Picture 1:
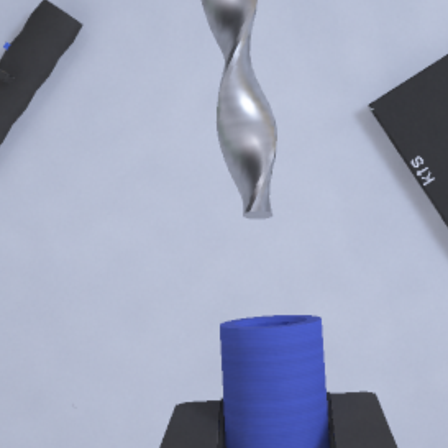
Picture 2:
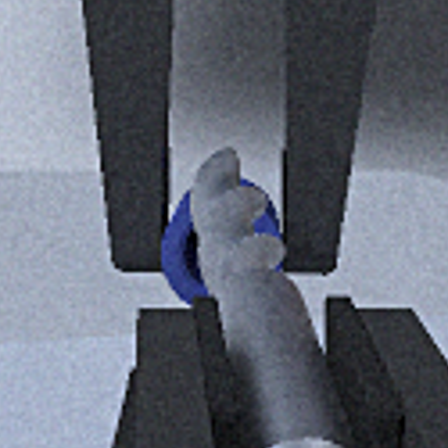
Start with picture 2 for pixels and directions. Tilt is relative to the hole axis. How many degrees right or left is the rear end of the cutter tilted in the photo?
4° right.
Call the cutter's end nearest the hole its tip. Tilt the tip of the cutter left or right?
Right
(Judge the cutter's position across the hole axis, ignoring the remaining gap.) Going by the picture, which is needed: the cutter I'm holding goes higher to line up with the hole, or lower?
lower
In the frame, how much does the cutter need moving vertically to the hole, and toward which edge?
10.5 mm, toward the bottom edge
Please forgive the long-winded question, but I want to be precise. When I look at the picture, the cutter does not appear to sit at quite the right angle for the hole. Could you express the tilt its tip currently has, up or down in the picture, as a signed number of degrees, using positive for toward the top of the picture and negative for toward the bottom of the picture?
+8°
